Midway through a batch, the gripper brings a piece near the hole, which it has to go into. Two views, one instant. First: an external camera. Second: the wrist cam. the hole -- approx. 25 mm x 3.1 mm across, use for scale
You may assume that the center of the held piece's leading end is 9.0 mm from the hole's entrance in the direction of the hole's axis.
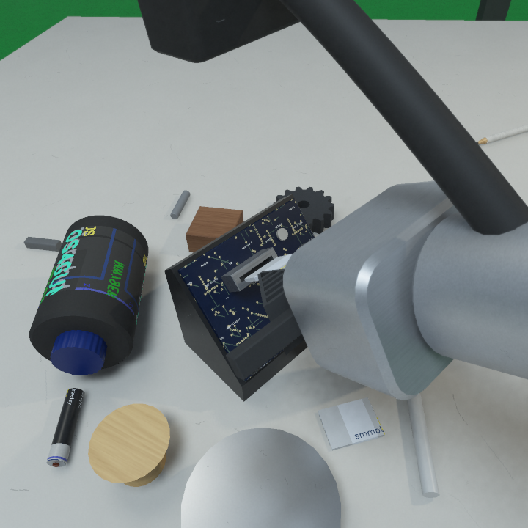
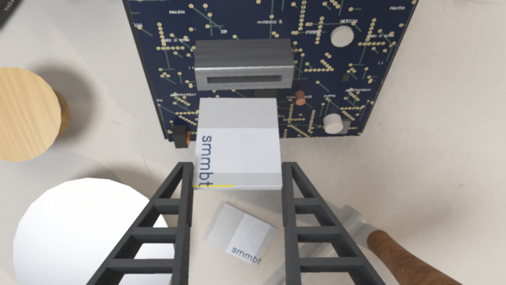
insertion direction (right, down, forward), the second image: [-0.05, -0.82, 0.57]
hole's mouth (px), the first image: (257, 268)
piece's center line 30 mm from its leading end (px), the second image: (237, 181)
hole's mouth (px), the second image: (244, 79)
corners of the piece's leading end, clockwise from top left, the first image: (243, 278), (276, 257), (278, 260), (245, 282)
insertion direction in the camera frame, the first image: [-0.49, 0.09, 0.87]
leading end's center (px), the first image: (261, 269)
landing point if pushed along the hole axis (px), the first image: (253, 270)
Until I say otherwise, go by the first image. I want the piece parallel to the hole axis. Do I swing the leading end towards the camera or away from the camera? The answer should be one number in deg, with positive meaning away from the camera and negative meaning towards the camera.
-2.2
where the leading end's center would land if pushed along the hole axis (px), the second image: (237, 79)
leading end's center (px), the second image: (238, 99)
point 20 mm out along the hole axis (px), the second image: (247, 127)
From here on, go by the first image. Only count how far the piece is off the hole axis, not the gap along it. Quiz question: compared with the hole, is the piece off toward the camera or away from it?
Toward it
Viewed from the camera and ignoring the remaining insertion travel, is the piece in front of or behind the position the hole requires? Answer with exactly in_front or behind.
in_front
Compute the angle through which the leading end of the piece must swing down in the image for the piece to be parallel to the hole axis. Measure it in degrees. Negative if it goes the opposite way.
-0.4
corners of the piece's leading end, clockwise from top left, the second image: (200, 97), (276, 97), (275, 102), (200, 101)
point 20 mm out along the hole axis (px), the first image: (275, 265)
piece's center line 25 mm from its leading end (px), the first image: (284, 265)
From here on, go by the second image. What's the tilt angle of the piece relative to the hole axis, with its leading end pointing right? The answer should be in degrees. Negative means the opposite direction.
+1.9
